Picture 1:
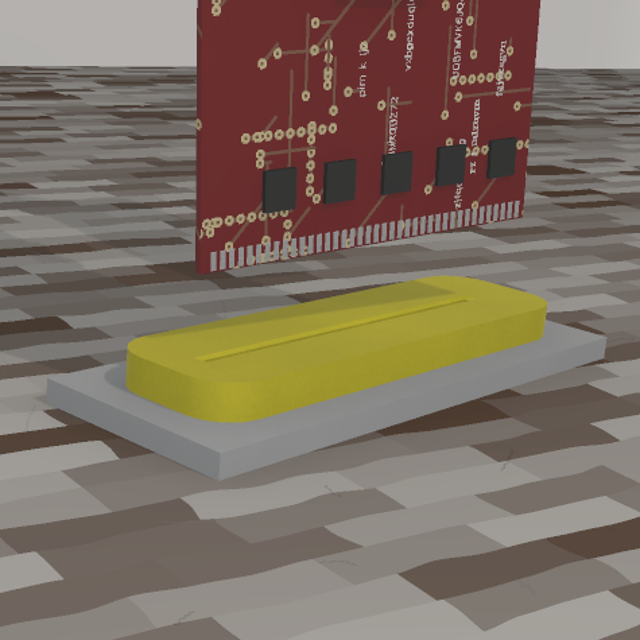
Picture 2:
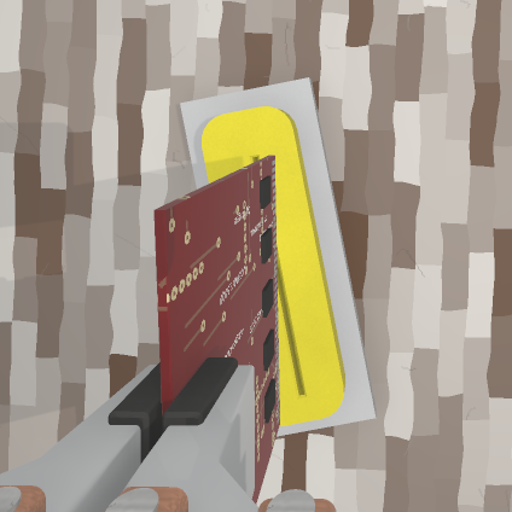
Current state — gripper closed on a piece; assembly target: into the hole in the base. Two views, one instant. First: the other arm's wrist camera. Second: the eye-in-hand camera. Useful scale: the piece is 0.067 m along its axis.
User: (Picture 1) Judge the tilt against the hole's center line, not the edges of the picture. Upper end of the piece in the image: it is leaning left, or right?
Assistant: left
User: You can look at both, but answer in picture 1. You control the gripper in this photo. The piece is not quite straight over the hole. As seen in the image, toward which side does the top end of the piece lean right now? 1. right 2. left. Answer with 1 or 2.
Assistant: 2
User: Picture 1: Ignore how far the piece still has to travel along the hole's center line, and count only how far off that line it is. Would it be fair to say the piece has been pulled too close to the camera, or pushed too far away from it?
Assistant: pulled
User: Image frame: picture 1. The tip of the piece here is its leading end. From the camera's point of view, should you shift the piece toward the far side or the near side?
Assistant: The far side
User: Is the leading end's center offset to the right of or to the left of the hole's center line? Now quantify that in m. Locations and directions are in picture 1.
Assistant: Right, 0.003 m
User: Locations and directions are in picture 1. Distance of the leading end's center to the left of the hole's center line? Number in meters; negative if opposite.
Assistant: -0.003
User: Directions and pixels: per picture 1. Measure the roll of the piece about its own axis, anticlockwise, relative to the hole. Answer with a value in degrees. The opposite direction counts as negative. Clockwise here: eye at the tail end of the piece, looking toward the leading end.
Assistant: -11
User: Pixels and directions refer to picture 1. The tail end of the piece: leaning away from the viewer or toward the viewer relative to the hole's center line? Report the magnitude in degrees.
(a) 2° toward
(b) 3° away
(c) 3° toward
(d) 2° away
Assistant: c
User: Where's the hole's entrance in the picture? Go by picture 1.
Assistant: (348, 325)
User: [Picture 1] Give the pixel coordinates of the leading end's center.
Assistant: (371, 243)
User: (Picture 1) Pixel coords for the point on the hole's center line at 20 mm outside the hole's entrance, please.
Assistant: (357, 228)
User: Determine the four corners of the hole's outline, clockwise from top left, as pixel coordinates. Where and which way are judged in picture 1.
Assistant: (205, 356), (460, 297), (467, 299), (212, 359)
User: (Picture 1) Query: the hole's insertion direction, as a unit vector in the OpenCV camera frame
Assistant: [-0.07, 0.96, 0.27]
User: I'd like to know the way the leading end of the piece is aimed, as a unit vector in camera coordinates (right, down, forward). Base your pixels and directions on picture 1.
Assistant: [-0.02, 0.95, 0.32]
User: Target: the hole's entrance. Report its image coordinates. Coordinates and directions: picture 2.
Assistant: (278, 276)
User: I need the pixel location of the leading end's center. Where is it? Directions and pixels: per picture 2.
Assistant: (275, 291)
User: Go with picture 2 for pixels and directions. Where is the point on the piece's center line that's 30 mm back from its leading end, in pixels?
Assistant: (245, 347)
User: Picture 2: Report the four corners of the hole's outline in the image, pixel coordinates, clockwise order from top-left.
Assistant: (252, 162), (258, 161), (303, 391), (297, 392)
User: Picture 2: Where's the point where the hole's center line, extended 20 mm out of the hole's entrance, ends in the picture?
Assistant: (262, 298)
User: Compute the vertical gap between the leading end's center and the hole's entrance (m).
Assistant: 0.018 m
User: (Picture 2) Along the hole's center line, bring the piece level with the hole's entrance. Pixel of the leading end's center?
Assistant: (287, 273)
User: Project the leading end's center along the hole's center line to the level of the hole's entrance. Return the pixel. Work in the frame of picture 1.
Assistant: (363, 329)
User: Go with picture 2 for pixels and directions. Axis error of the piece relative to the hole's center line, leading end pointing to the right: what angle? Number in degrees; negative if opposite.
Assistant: -1
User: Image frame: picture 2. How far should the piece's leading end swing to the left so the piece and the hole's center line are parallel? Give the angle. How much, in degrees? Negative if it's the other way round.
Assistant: -1
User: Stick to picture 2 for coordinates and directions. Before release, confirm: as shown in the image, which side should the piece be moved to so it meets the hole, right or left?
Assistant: Left
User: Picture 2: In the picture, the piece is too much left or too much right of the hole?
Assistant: Too much right
